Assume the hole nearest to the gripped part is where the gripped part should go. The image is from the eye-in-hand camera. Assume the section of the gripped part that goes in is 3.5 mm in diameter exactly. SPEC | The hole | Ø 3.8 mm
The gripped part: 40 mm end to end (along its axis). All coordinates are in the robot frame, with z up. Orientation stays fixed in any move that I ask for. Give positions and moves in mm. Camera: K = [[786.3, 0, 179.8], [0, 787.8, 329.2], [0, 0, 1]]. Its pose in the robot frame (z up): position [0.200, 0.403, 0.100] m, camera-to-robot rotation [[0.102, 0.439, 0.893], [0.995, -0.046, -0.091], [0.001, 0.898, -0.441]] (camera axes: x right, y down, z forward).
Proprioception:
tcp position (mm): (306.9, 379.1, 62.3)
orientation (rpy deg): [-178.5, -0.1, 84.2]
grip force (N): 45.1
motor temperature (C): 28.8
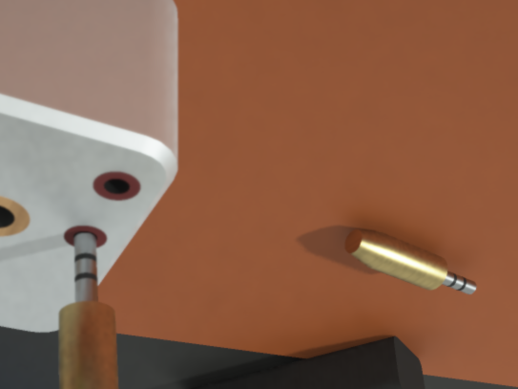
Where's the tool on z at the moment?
62.3
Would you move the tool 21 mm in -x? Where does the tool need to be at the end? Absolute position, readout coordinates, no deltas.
(285.9, 379.1, 62.3)
